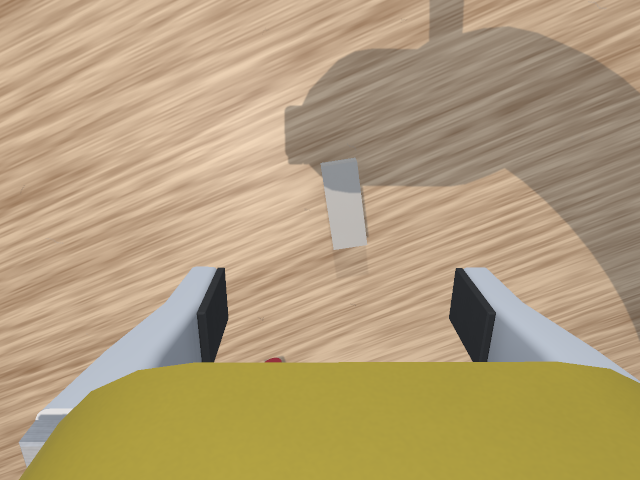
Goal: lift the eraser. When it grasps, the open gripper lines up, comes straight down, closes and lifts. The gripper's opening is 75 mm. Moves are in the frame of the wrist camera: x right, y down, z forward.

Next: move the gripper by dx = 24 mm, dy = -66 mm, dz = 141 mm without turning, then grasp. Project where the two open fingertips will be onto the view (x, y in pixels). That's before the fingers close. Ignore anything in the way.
[308, 165] and [423, 166]

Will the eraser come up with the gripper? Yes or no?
Yes

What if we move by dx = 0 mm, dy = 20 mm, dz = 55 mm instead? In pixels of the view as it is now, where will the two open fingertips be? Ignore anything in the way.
[252, 323] and [415, 323]

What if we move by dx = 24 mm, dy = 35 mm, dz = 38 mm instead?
[302, 365] and [480, 365]

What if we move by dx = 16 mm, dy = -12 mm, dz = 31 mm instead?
[283, 253] and [468, 253]

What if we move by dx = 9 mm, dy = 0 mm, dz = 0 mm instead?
[255, 293] and [479, 293]

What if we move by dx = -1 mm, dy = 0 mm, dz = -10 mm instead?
[216, 297] and [458, 297]

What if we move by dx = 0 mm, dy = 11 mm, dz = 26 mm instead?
[241, 312] and [431, 312]

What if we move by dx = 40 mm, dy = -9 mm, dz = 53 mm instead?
[341, 258] and [505, 258]

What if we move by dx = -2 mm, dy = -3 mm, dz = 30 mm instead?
[237, 275] and [424, 276]
